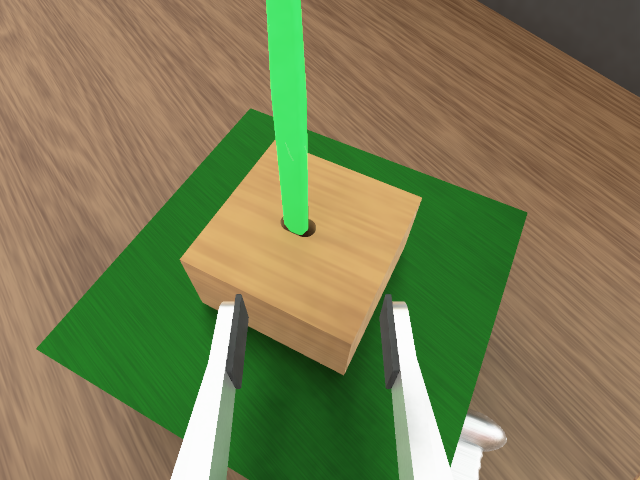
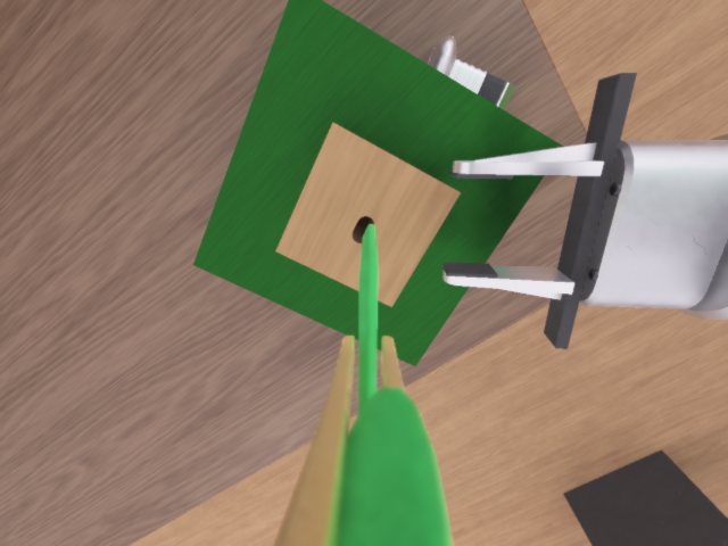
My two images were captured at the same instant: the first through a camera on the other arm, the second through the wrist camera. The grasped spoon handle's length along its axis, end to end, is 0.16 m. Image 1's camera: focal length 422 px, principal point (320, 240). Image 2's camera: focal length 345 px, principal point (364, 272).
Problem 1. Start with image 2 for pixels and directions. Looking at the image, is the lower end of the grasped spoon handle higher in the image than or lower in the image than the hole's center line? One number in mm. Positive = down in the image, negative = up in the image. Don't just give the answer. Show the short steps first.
Leading end at (368, 231), hole at (363, 229)
Gap along the axis ≈ 0.2 mm
Pushed straight in, it lands at (368, 231)
Its miss has a component of 1.1 px down in the image
Scale that way ≈ 2.07 px/mm
Offset = 1.1 / 2.07 = 0.5 mm
So: 0.5

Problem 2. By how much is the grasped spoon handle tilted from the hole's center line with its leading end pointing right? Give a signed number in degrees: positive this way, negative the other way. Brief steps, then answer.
Leading end at (368, 231)
50 mm back along its center line: (368, 265)
If it were straight, that would be at (368, 265)
The difference has a component of 0.3 px right
At about 2.95 px/mm, that's 0.3 / 2.95 = 0.1 mm
Its back end leans asin(0.1 / 50) = 0° that way
So: 0

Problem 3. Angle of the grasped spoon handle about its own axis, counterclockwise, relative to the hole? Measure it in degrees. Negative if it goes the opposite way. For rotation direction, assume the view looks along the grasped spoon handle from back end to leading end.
3

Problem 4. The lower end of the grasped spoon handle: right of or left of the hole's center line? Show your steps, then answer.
Leading end at (368, 231), hole at (363, 229)
Gap along the axis ≈ 0.2 mm
Pushed straight in, it lands at (368, 231)
Its miss has a component of 5.8 px right
Scale that way ≈ 2.11 px/mm
Offset = 5.8 / 2.11 = 2.7 mm
So: right

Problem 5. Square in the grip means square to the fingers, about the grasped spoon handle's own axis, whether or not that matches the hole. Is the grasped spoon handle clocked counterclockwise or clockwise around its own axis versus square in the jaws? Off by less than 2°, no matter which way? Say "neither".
clockwise

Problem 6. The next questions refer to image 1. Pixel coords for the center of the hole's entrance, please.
(298, 224)

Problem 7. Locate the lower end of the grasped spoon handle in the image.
(296, 230)

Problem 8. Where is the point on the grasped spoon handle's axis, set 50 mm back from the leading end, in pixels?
(290, 124)

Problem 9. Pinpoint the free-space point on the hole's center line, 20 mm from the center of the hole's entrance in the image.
(296, 189)

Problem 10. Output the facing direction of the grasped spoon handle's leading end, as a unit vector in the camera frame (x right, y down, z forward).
[-0.02, 0.53, 0.85]

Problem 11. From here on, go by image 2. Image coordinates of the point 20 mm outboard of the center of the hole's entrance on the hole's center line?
(362, 240)

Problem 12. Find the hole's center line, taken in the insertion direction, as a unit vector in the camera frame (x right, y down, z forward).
[0.02, -0.34, 0.94]

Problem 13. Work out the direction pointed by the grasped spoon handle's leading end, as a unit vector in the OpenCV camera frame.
[0.02, -0.35, 0.94]

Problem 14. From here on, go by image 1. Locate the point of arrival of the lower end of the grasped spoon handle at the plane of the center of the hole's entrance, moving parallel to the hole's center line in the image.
(296, 231)

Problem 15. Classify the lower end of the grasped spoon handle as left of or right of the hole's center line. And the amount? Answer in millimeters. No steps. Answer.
left, 0.7 mm
